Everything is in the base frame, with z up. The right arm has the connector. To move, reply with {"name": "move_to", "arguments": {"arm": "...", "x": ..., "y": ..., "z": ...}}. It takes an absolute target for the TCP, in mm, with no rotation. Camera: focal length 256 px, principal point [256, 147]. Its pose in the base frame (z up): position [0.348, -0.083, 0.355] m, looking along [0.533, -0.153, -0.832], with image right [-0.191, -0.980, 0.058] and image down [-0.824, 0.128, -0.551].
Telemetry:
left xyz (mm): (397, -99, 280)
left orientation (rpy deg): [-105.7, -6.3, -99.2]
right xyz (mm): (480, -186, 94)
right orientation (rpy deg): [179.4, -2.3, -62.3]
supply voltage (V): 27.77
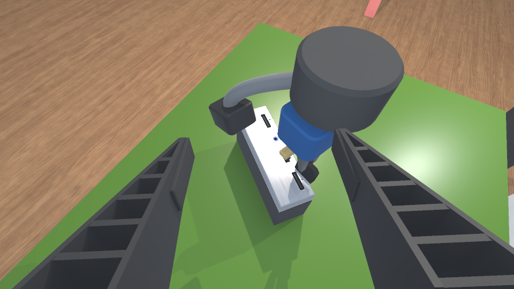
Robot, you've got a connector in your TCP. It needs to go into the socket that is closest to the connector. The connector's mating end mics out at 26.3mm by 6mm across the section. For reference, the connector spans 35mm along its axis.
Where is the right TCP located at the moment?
(480, -186, 94)
